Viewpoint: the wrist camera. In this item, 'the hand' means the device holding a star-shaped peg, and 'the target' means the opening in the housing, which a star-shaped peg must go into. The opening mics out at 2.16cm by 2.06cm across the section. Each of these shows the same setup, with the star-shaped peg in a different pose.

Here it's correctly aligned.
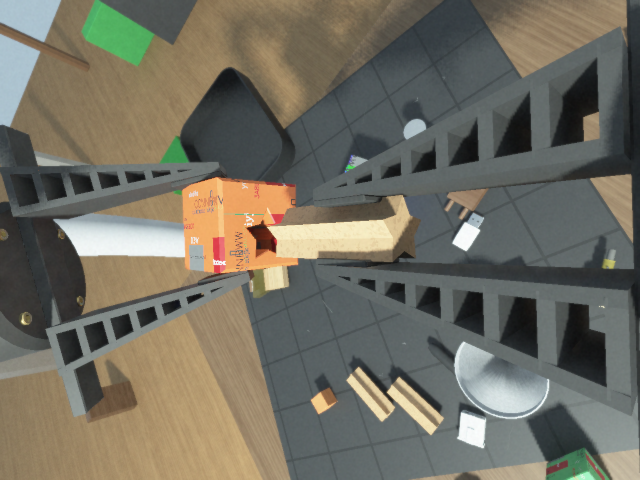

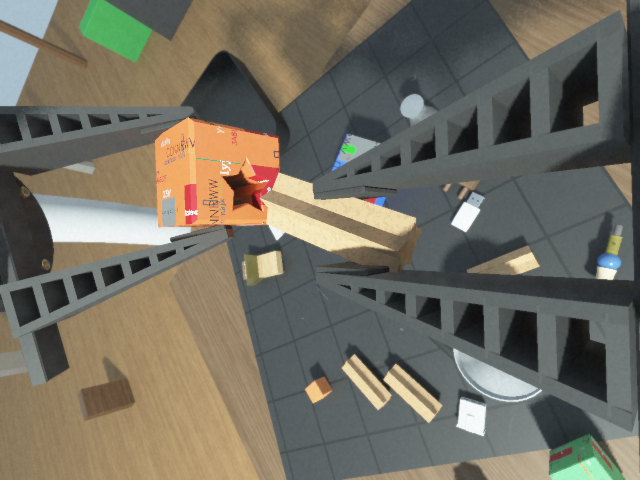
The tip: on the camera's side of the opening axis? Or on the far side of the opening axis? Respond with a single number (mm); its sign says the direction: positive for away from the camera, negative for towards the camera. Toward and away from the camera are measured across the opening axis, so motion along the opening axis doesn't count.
5.8

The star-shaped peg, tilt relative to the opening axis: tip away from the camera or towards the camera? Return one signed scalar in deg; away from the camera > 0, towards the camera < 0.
-11

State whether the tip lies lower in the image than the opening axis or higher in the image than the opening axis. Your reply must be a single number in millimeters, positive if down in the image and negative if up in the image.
6.6

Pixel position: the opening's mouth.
[247, 187]

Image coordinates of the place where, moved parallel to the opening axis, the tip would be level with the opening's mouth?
[263, 201]

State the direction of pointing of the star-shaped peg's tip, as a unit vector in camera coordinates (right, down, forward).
[-0.82, -0.33, 0.47]

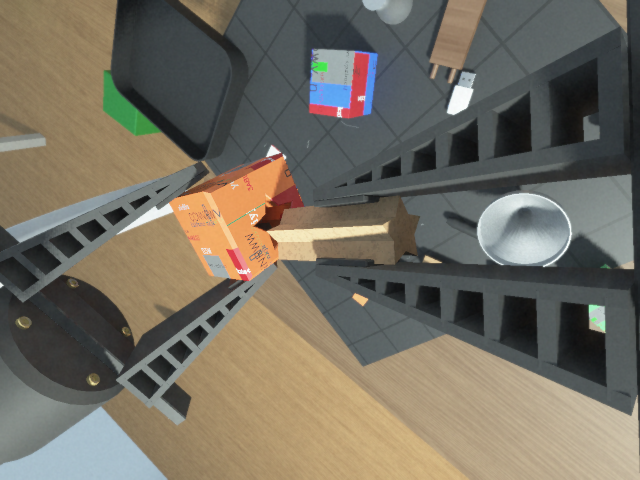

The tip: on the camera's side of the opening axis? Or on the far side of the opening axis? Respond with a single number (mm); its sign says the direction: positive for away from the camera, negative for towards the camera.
2.6

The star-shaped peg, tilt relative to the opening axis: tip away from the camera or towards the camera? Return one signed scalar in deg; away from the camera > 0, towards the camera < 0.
0

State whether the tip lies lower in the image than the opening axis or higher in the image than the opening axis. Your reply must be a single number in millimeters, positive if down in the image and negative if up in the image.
6.1

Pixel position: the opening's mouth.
[277, 220]

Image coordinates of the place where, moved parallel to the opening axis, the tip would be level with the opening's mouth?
[283, 235]

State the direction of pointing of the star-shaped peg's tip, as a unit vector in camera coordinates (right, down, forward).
[-0.70, 0.02, 0.72]

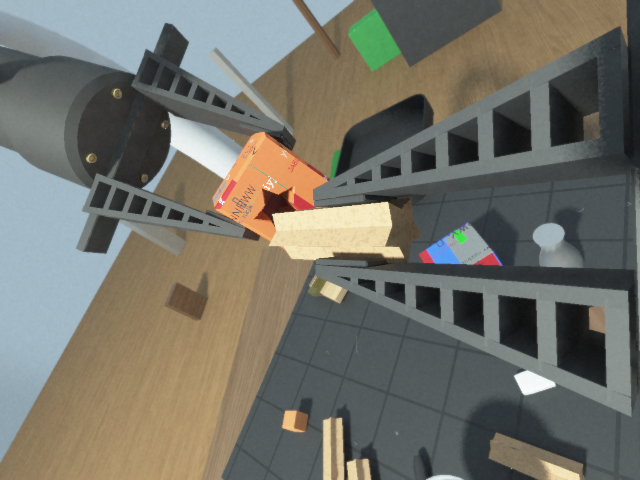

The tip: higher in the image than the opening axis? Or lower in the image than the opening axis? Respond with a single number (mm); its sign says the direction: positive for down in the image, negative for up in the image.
7.9

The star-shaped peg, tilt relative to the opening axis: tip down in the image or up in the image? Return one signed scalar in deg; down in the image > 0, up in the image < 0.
11

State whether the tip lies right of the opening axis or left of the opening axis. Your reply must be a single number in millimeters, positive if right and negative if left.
0.6

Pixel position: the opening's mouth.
[279, 209]

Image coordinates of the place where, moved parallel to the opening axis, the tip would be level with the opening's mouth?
[281, 226]

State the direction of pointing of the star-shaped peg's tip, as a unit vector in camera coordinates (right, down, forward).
[-0.70, 0.02, 0.72]
